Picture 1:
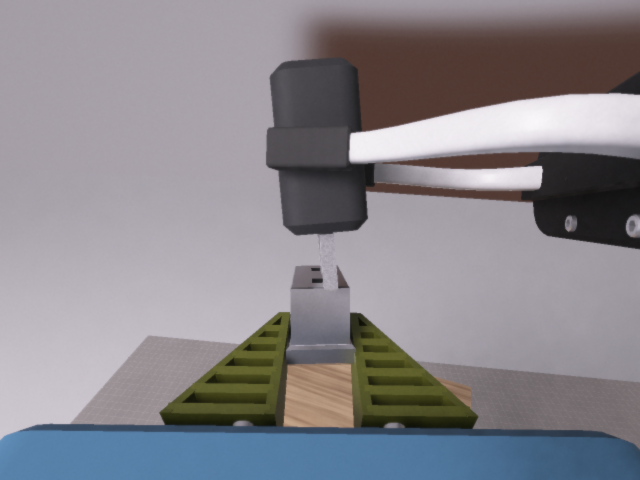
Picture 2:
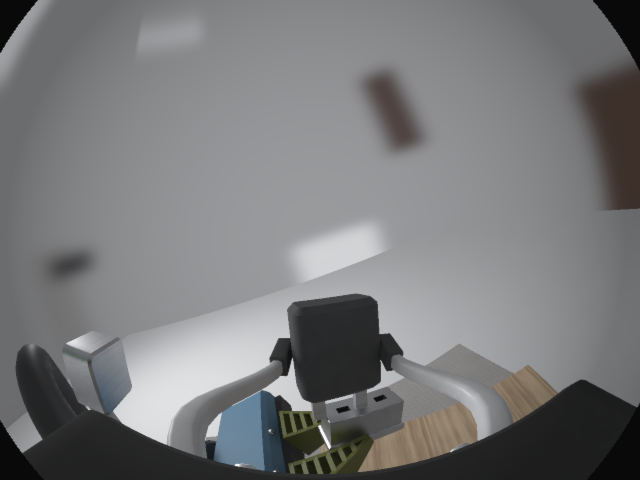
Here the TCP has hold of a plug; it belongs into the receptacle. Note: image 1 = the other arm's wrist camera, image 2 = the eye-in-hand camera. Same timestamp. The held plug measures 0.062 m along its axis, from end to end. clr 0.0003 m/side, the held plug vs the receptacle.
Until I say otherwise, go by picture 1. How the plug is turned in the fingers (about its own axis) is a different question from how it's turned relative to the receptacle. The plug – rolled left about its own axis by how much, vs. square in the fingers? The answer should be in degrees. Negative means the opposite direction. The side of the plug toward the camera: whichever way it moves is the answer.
-17
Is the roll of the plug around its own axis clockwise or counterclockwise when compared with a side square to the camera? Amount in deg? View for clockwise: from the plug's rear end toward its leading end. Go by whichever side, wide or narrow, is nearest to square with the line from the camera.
counterclockwise, 2 degrees
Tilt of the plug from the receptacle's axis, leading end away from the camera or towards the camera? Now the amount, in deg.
away, 1 degree
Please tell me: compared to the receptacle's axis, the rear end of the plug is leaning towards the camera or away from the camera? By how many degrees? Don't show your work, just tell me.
towards, 1 degree
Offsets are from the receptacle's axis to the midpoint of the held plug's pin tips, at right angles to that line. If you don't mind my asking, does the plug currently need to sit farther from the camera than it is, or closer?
farther
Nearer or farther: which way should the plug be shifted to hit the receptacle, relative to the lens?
Farther
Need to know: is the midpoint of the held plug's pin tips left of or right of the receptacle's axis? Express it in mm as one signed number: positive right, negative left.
3.5
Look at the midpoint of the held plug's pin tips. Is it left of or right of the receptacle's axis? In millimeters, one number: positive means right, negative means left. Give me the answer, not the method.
3.5
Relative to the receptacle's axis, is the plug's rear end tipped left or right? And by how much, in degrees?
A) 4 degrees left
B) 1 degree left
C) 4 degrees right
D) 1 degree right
A
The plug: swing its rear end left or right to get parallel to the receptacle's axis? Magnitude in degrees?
right, 4 degrees
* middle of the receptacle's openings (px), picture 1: (318, 274)
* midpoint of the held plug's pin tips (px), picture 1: (328, 280)
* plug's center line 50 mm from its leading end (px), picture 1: (315, 121)
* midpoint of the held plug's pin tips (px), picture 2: (340, 413)
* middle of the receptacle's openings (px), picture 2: (362, 404)
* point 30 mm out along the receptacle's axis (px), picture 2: (362, 358)
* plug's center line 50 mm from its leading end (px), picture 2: (333, 325)
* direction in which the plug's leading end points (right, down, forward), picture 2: [0.09, 0.99, -0.13]
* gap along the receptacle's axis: 0.5 mm
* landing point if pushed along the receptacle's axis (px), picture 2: (340, 413)
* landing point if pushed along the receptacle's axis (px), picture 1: (328, 282)
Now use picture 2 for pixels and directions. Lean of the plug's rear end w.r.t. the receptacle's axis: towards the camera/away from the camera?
away
